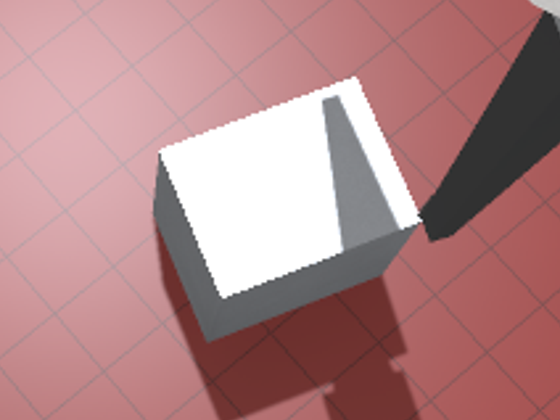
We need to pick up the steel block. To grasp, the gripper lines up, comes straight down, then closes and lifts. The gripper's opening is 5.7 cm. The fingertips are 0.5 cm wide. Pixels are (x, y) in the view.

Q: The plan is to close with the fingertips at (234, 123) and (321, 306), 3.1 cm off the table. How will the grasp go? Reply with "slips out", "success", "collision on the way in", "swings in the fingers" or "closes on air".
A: success
